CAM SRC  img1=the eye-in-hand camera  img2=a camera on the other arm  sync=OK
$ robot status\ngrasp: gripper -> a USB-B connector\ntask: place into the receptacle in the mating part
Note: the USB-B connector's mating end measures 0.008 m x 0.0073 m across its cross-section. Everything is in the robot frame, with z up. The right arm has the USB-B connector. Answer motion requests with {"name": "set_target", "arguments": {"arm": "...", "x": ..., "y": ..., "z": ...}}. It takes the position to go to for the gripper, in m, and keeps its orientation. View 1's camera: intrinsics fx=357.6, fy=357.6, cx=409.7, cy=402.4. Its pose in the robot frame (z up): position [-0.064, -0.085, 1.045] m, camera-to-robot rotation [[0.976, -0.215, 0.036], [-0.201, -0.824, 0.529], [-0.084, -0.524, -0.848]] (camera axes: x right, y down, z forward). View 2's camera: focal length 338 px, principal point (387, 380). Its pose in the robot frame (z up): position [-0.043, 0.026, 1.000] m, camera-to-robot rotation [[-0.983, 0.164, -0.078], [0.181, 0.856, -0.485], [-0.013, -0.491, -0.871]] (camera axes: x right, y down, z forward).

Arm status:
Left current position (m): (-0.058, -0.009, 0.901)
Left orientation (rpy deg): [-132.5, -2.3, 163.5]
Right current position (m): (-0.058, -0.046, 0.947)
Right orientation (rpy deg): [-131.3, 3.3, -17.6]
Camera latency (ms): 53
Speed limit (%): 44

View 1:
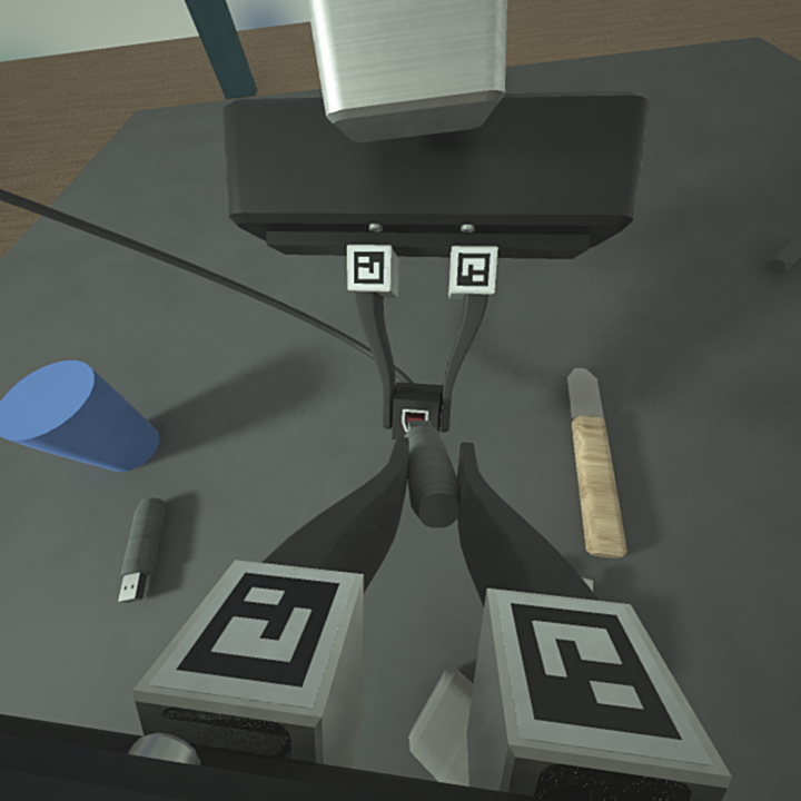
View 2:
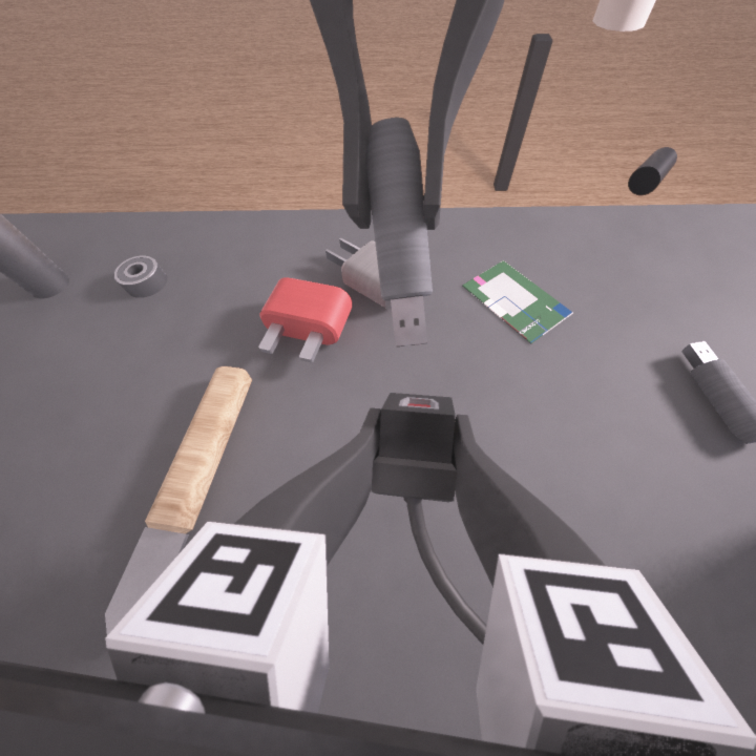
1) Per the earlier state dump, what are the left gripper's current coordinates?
(-0.058, -0.009, 0.901)
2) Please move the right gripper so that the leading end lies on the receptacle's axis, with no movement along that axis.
{"name": "set_target", "arguments": {"arm": "right", "x": -0.061, "y": -0.047, "z": 0.945}}
